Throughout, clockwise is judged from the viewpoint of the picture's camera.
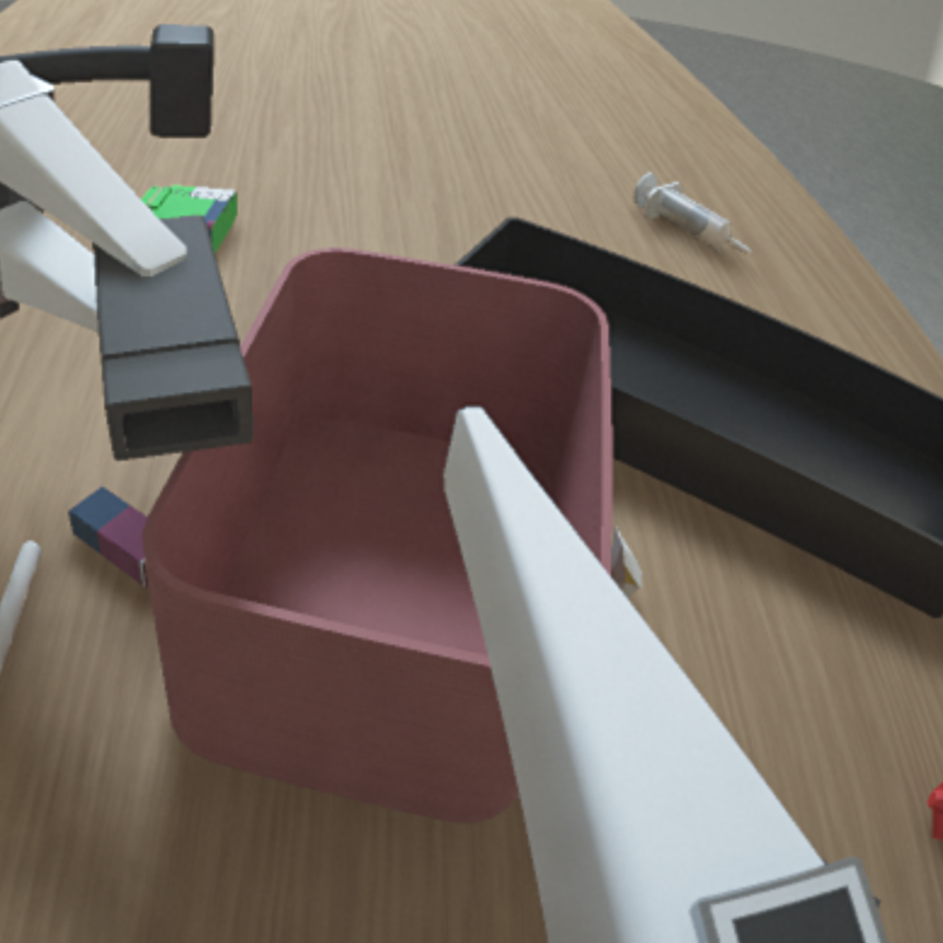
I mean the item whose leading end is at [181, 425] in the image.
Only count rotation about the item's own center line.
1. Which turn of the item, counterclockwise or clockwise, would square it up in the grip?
clockwise
